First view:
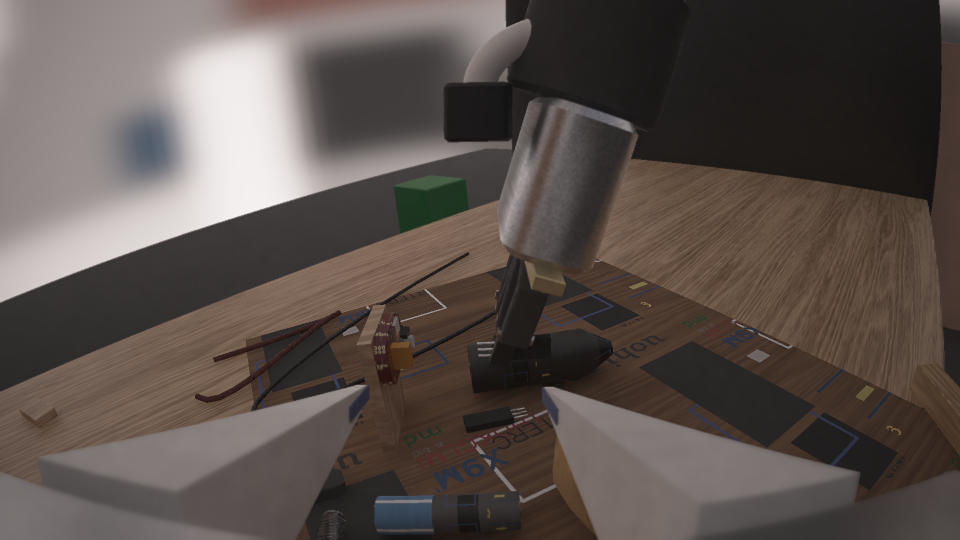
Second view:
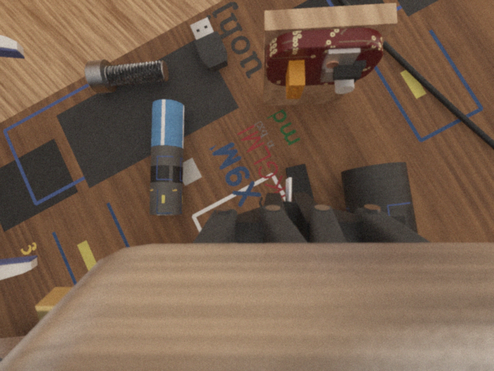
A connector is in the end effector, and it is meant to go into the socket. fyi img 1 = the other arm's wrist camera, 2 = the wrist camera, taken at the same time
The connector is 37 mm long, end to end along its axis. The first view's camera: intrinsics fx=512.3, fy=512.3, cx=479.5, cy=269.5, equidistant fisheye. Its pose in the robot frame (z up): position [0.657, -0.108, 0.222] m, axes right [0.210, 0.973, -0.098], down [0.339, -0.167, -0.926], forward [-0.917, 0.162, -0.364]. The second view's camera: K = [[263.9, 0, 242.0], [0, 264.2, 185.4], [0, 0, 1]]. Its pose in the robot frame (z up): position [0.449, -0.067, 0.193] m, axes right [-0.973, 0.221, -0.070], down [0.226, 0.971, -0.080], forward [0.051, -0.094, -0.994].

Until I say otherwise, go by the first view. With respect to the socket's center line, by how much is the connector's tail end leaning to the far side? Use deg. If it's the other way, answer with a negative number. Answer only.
-2
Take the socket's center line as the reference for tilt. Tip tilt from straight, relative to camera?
2° away from the camera.
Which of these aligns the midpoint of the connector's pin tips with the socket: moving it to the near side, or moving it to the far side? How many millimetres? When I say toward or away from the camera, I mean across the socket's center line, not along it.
4.0 mm to the far side
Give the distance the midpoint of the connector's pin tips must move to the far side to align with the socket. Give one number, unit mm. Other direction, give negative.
4.0
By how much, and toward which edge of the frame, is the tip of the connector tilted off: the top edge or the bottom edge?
2° toward the top edge
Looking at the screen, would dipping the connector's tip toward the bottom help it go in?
Yes
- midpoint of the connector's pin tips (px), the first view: [477, 349]
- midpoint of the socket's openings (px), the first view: [411, 355]
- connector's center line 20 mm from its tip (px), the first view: [517, 347]
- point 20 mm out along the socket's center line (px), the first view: [449, 352]
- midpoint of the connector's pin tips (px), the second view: [288, 178]
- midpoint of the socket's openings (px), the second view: [295, 92]
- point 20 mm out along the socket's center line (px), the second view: [296, 141]
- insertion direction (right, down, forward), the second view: [-0.01, -1.00, 0.08]
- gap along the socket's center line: 34.8 mm
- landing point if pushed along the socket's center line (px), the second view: [286, 90]
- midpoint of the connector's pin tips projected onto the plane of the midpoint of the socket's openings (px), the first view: [409, 355]
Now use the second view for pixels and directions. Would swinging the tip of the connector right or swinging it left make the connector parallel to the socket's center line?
left
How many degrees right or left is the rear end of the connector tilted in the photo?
3° left.
